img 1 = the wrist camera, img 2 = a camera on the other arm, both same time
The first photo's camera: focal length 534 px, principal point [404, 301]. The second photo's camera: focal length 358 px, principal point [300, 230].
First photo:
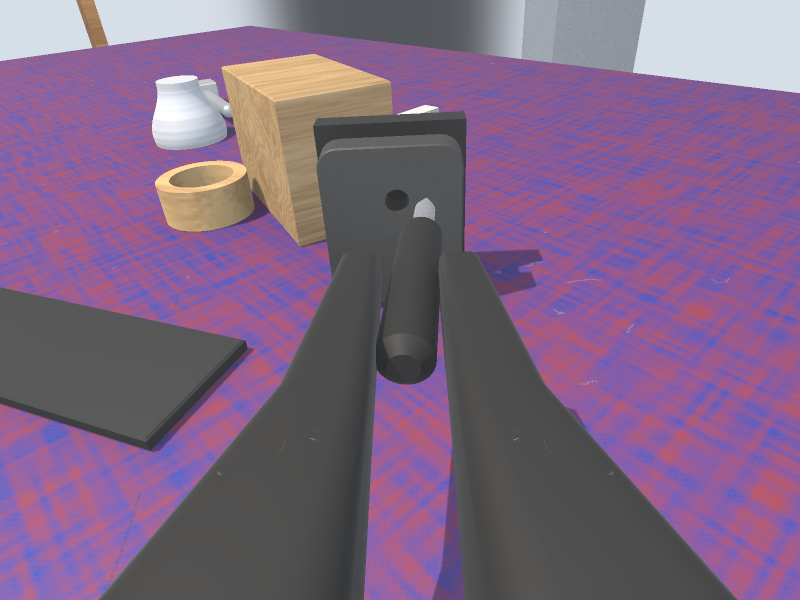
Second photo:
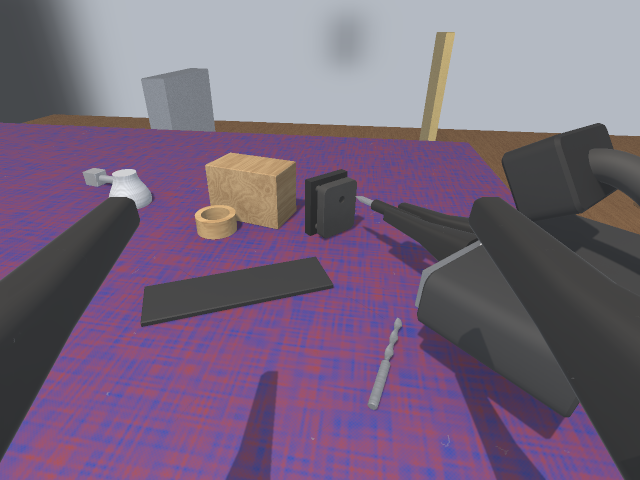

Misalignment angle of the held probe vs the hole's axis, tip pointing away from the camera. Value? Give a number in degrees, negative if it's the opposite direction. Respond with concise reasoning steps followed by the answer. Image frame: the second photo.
Tip at [355, 196]
20 mm back along its center line: [373, 204]
If it were straight, that would be at [374, 204]
The difference has a component of 1.5 px nearer to the camera
At about 0.77 px/mm, that's 1.5 / 0.77 = 1.9 mm
Its rear end leans asin(1.9 / 20) = 5° that way, so its tip points further from the camera
Answer: 5
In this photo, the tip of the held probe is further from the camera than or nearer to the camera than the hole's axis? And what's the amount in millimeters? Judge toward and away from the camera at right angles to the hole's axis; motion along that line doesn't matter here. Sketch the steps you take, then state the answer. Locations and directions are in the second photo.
The second photo: tip at [355, 196], hole at [341, 199]
The first photo: tip at [426, 199], hole at [397, 201]
Let g be the gap along the axis, d the offset away from the second photo's camera, and s the offset downward in the second photo
s ≈ -6.8 mm
In the second photo it looks 8.7 mm out along the axis: 0.76 g + 0.64 d + 0.01 s = 8.7
In the first photo it looks 6.9 mm across the axis (right is positive): 0.89 d - 0.45 s = 6.9
Solving: g = 7.9 mm, d = 4.3 mm
Answer: further, 4.3 mm
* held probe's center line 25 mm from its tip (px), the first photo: [420, 243]
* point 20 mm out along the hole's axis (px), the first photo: [395, 237]
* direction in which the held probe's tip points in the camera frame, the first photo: [0.08, -0.51, 0.85]
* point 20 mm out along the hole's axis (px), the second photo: [360, 208]
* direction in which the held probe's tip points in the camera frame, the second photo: [-0.55, -0.36, 0.76]
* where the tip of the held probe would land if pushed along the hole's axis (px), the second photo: [348, 193]
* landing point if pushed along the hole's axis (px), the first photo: [425, 186]
